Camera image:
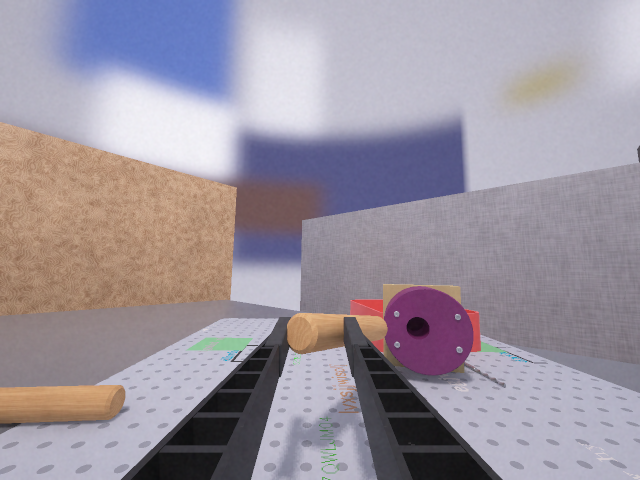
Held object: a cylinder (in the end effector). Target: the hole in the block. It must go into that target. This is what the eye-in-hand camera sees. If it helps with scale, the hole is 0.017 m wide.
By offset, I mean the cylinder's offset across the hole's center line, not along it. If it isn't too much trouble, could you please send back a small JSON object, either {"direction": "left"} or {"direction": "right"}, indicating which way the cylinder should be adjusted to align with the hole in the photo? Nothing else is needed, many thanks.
{"direction": "right"}

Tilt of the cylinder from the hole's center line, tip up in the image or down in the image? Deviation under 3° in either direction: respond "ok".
down

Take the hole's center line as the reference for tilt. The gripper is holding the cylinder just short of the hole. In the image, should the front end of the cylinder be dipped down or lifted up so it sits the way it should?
up

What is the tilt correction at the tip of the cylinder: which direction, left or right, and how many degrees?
Left, 17°

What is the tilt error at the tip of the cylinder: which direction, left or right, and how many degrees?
Right, 17°

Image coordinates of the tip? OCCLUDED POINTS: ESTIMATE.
[376, 327]

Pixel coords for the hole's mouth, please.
[418, 328]

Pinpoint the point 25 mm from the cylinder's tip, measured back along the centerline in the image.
[364, 328]

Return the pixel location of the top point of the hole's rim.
[417, 317]

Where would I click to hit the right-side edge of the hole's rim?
[429, 328]

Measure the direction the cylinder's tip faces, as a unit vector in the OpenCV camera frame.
[0.51, 0.25, 0.82]

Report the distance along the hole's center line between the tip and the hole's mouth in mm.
Can't tell exactly from nearly end-on: about 4 to 28 mm. A look from the side would settle it.

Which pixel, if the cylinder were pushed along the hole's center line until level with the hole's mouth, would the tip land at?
[377, 323]

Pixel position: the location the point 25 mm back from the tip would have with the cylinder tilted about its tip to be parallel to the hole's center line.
[375, 335]
